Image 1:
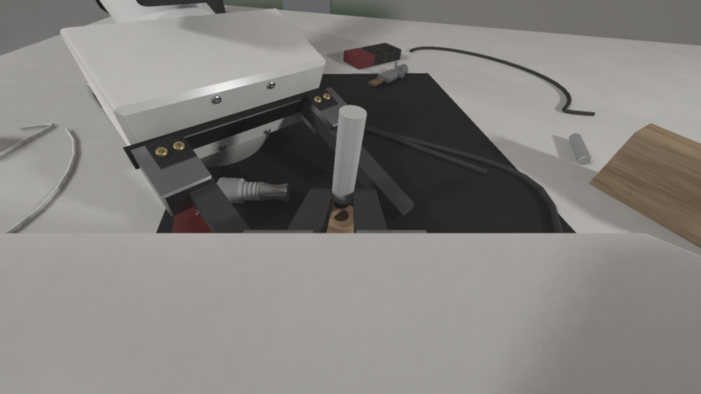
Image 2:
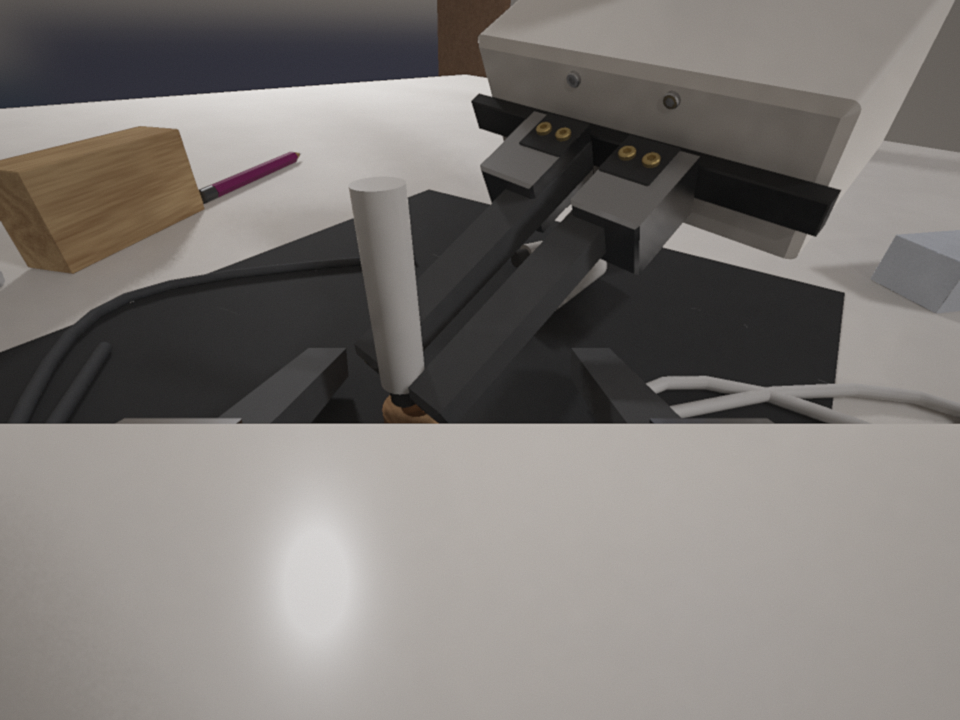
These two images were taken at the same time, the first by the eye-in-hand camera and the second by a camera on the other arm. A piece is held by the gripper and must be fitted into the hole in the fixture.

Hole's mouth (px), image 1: [340, 215]
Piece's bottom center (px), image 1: [341, 204]
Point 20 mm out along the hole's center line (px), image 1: [342, 191]
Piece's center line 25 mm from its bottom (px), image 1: [345, 172]
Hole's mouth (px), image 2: [417, 405]
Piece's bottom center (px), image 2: [405, 398]
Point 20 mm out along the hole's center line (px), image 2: [413, 353]
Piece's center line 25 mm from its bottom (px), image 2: [396, 325]
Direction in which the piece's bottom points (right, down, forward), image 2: [0.02, 0.82, 0.57]
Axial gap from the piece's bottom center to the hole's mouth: 5.5 mm
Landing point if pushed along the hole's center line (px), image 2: [407, 412]
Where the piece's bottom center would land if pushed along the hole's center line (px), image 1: [340, 210]
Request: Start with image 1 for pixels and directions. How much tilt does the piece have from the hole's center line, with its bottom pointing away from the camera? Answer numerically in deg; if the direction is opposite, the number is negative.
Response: 0
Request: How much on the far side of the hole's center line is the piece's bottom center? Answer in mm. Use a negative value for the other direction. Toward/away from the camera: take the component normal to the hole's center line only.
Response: 4.1
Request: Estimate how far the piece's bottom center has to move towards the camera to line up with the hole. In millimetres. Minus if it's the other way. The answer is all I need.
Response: 4.1
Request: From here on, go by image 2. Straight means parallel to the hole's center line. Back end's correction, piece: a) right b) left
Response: a
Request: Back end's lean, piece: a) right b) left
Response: b
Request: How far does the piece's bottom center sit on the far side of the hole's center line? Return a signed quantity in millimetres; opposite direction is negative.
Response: -2.5
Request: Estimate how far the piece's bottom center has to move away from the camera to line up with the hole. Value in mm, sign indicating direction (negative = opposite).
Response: 2.5
